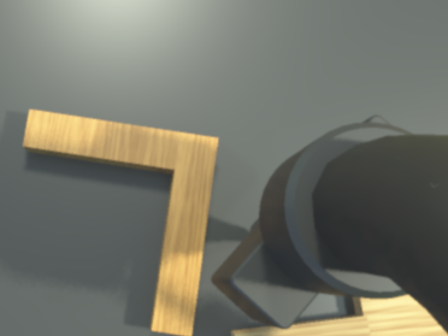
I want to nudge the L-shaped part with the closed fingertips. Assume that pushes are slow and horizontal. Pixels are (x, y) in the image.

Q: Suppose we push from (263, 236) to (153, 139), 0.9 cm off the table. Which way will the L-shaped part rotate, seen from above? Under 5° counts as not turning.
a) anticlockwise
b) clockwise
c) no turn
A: a
